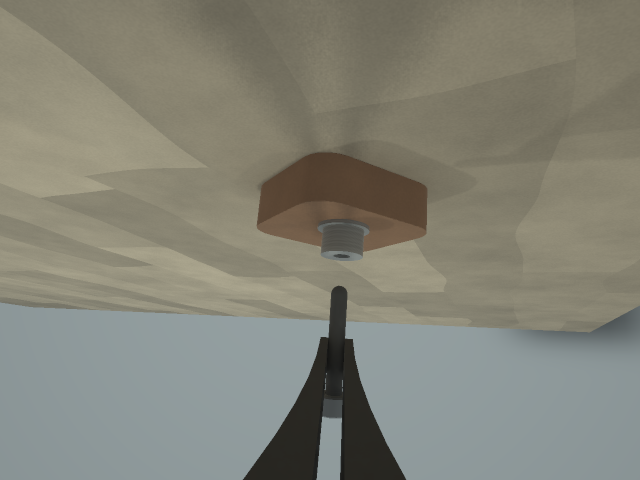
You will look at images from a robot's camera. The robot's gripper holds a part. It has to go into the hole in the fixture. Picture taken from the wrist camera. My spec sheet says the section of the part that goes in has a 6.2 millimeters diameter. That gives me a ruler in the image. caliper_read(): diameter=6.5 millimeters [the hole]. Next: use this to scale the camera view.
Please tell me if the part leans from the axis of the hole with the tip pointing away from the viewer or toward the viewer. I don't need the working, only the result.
toward
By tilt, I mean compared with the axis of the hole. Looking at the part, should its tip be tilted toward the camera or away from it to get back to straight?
away
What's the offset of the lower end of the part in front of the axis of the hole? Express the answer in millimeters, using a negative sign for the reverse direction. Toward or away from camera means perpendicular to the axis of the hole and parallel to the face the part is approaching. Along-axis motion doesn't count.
1.2
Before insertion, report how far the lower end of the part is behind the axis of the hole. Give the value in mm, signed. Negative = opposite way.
-1.2
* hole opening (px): (341, 256)
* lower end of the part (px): (339, 285)
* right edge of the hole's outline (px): (350, 256)
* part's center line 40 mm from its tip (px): (333, 394)
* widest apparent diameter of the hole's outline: 17 px
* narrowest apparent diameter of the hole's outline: 4 px
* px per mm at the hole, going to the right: 2.6
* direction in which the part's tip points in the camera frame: [0.06, -1.00, 0.07]
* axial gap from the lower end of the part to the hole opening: 11.8 mm
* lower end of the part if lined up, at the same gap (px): (339, 286)
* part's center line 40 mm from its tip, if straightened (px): (332, 397)
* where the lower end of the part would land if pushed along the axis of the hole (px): (341, 255)
